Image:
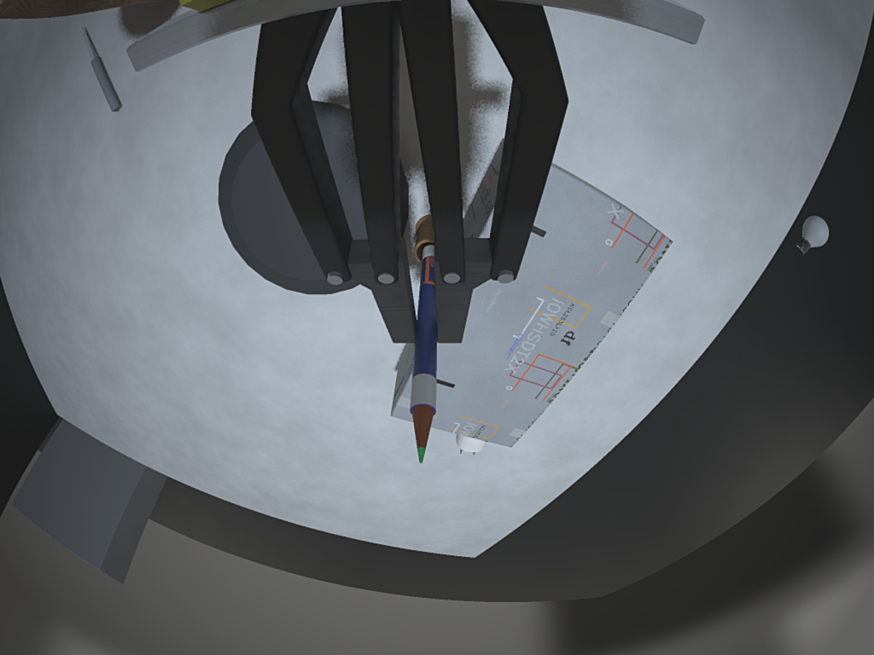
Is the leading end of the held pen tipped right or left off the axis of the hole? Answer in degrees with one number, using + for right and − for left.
-1

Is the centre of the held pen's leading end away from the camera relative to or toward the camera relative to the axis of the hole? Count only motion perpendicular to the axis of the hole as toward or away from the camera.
Toward

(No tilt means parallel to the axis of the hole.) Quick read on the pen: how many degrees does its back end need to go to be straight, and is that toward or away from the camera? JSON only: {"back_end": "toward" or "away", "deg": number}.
{"back_end": "toward", "deg": 6}

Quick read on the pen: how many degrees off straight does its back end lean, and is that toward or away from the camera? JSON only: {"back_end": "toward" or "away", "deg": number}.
{"back_end": "away", "deg": 6}
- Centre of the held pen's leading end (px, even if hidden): (430, 251)
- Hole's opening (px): (428, 253)
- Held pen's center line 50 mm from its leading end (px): (427, 310)
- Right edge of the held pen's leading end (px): (437, 251)
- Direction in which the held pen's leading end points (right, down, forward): [-0.01, -0.68, 0.73]
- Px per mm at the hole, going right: 1.9
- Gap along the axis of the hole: 3.5 mm
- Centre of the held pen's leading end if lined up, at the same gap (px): (427, 255)
